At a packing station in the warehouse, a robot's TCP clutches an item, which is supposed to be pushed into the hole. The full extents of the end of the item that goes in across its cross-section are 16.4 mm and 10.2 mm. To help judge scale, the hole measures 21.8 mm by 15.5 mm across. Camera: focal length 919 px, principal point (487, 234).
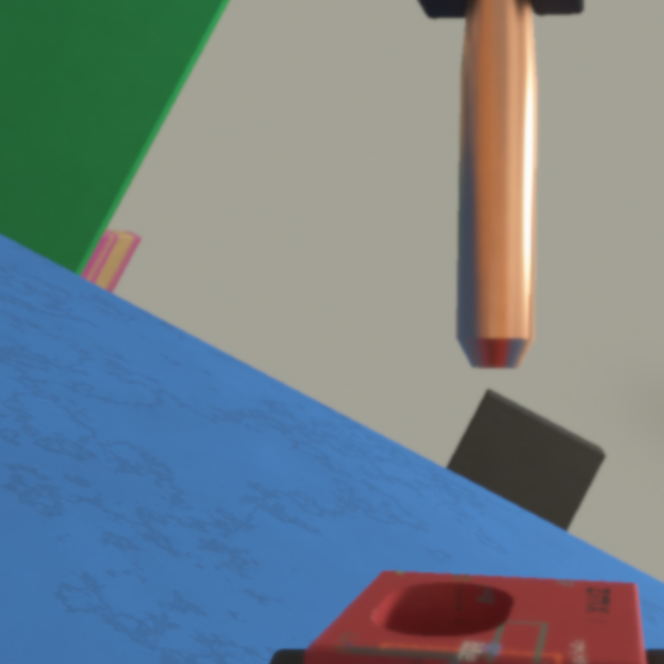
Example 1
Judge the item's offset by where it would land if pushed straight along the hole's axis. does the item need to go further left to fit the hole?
yes
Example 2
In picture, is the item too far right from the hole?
Yes
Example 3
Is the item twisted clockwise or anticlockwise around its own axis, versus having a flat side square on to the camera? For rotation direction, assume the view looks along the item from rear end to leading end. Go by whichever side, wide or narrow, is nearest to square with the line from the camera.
clockwise
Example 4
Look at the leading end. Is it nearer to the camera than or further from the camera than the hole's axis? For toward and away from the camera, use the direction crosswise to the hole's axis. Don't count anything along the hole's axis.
further
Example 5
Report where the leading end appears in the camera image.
(495, 367)
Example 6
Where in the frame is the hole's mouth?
(445, 607)
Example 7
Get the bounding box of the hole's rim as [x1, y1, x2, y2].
[372, 582, 514, 637]
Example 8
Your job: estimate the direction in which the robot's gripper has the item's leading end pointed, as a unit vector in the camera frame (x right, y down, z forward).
[-0.01, 0.99, -0.12]
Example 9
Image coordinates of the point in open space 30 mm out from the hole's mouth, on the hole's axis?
(450, 348)
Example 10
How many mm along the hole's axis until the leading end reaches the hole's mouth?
27.2 mm
